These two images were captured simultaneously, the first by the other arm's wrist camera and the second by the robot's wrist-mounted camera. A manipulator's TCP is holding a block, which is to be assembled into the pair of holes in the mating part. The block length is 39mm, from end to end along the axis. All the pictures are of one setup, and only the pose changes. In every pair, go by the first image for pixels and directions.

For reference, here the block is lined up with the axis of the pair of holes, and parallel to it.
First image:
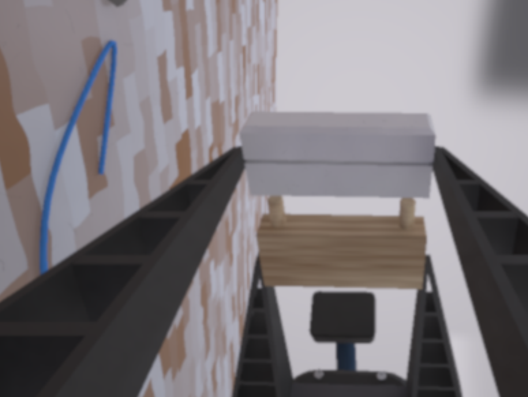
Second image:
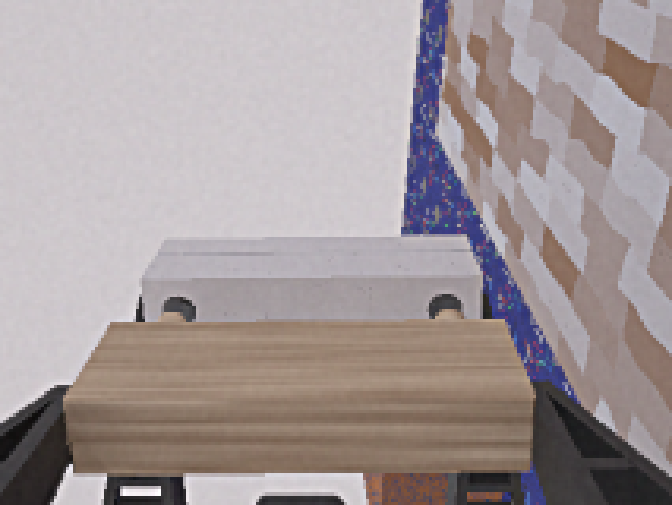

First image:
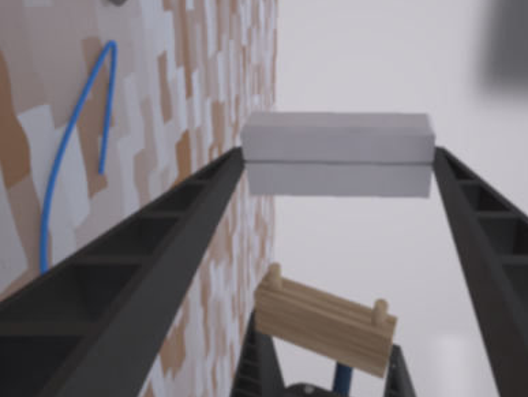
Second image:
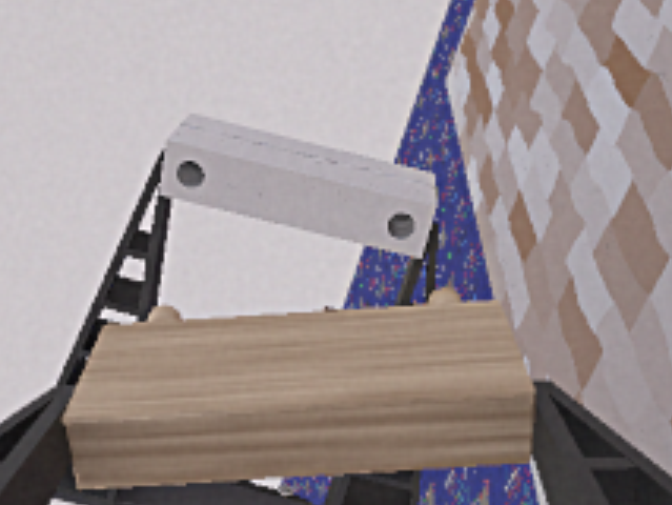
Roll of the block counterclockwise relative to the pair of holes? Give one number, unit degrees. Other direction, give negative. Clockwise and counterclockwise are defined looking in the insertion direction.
16

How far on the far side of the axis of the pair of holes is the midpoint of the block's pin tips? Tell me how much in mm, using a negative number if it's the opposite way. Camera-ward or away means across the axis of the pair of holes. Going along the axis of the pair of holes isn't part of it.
0.7

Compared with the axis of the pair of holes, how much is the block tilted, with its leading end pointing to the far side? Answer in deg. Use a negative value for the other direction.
-1

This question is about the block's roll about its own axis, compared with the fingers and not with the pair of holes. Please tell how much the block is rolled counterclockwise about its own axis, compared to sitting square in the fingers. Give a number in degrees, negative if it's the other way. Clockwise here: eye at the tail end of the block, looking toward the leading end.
2
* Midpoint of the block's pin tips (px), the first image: (326, 284)
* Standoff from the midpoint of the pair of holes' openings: 49.8 mm

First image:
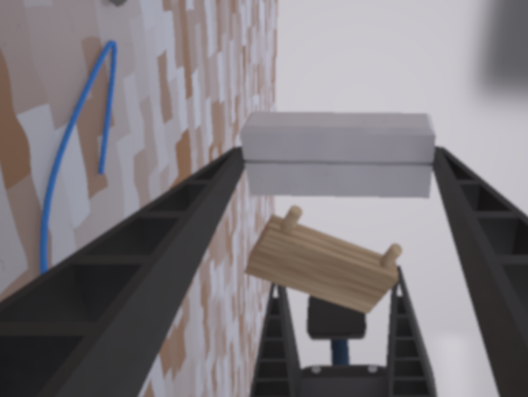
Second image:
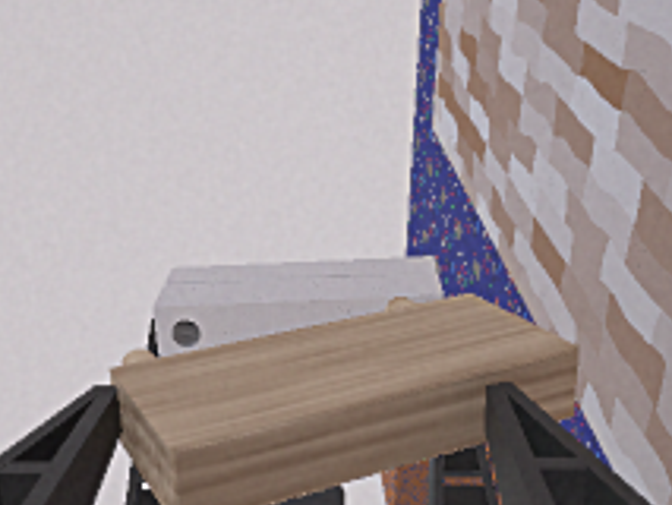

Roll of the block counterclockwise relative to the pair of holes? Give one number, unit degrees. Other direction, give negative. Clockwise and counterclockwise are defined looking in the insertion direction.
-2

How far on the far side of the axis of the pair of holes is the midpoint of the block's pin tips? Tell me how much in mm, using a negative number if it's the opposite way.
13.1

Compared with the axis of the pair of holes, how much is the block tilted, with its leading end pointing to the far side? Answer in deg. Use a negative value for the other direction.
-3

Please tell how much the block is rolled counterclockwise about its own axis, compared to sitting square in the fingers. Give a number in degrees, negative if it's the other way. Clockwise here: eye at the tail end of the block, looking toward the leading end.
0
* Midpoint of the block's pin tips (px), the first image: (349, 229)
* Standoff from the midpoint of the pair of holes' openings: 33.3 mm

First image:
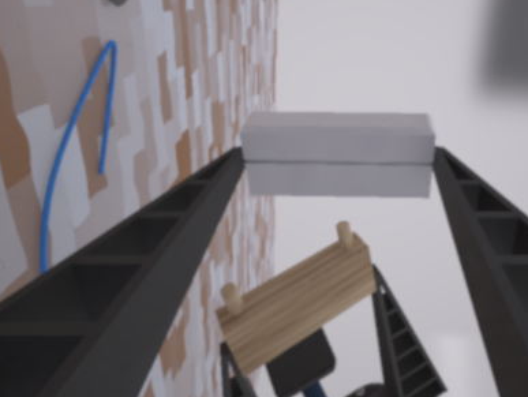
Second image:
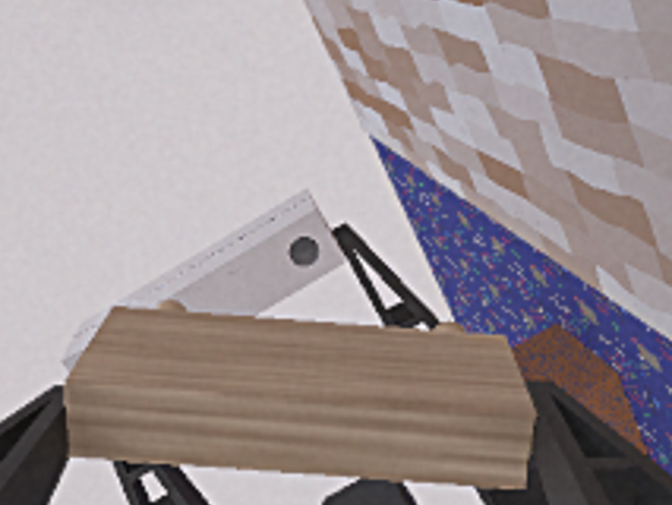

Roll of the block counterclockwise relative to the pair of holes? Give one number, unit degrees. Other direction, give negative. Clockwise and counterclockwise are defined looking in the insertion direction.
-34

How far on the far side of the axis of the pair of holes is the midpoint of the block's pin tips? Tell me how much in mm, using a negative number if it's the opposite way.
-0.4

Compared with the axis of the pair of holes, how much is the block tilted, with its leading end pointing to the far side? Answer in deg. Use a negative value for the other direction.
2

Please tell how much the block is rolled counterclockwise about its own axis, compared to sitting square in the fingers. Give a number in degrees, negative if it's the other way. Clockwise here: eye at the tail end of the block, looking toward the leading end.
-5
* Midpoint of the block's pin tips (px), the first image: (288, 254)
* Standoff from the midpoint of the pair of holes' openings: 28.8 mm

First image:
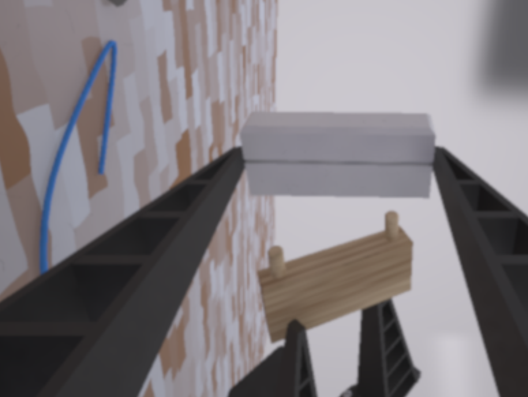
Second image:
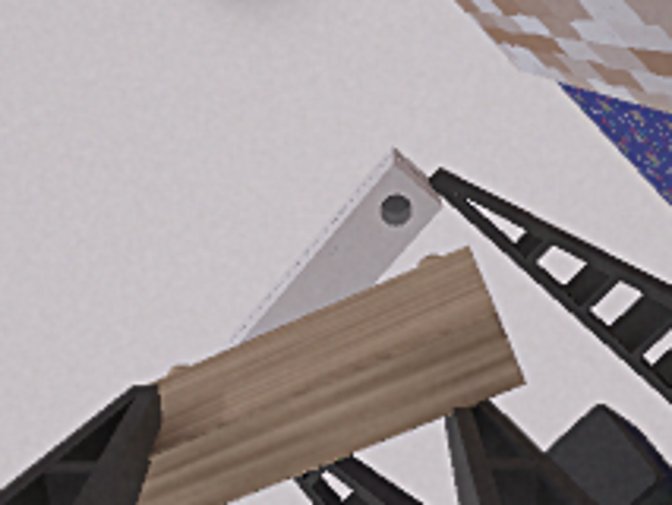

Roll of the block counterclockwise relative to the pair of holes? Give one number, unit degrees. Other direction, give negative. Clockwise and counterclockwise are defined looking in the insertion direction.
-25

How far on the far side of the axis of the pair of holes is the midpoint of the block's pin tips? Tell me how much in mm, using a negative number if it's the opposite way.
2.4

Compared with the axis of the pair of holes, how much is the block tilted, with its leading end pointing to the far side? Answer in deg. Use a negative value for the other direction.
4

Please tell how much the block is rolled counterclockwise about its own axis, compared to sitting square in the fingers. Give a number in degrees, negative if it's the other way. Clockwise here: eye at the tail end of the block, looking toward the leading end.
24
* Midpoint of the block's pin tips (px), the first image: (336, 231)
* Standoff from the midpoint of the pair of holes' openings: 23.1 mm
